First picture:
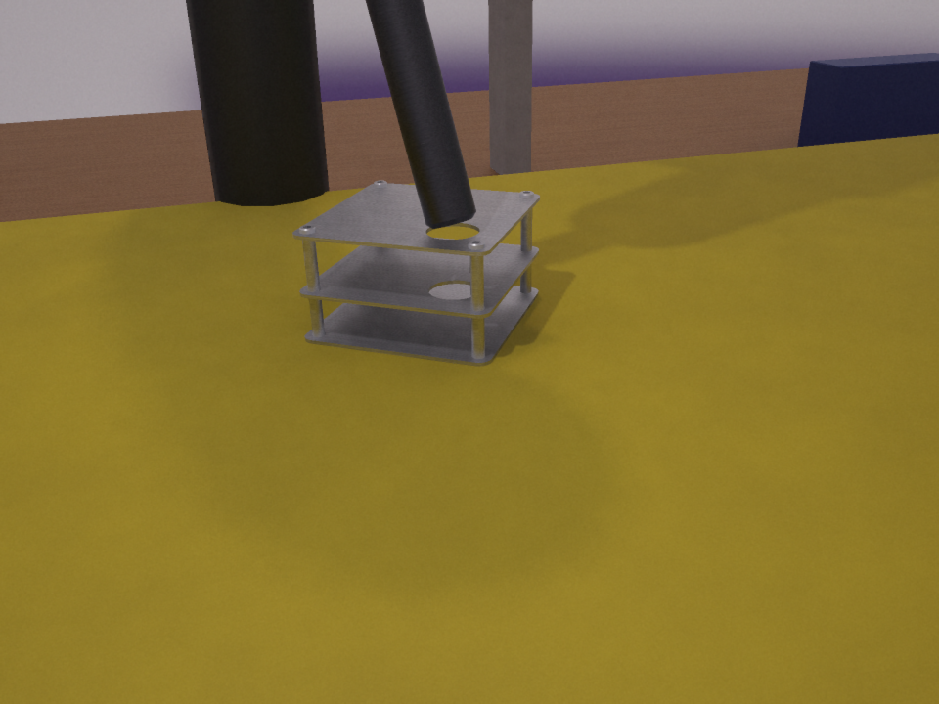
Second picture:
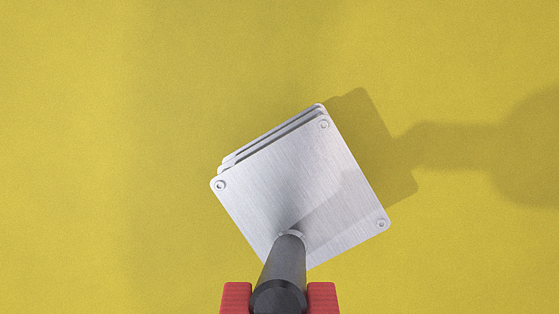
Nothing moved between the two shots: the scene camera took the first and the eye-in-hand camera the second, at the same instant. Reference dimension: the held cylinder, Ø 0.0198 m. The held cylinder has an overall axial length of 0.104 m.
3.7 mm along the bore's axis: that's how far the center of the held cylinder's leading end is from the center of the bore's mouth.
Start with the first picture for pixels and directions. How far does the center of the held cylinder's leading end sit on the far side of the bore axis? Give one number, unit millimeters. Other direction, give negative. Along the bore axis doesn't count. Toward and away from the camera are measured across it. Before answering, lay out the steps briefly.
The first picture: tip at (452, 223), bore at (452, 230)
The second picture: tip at (288, 250), bore at (290, 244)
Let g be the gap along the axis, d the offset away from the first picture's camera, and s the offset to the right in the first picture
s ≈ 0.0 mm
In the first picture it looks 2.9 mm out along the axis: 0.95 g + 0.31 d = 2.9
In the second picture it looks 3.0 mm out along the axis: 0.47 g - 0.68 d + 0.56 s = 3.0
Solving: g = 3.7 mm, d = -1.9 mm
Answer: -1.9
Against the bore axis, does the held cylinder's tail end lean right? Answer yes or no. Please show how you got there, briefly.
Tip at (452, 223)
50 mm back along its center line: (417, 88)
If it were straight, that would be at (448, 85)
The difference has a component of 31.6 px left
At about 2.8 px/mm, that's 31.6 / 2.8 = 11.3 mm
Its tail end leans asin(11.3 / 50) = 13° that way, so its tip points right
Answer: No
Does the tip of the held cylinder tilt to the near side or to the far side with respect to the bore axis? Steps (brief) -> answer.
If it were straight, the held cylinder would be seen about 73° from end-on
It's seen about 86° from end-on
Its tail end leans 86 - 73 = 13° to the far side, so its tip points to the near side
Answer: Near side
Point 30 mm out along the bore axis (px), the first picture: (450, 151)
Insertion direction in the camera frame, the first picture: [0.02, 0.90, 0.44]
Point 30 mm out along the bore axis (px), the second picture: (291, 272)
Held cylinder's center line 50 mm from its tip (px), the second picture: (284, 270)
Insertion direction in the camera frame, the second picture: [0.02, -0.27, 0.96]
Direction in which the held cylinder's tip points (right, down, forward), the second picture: [0.06, 0.04, 1.00]
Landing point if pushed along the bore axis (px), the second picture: (288, 247)
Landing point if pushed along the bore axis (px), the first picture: (452, 232)
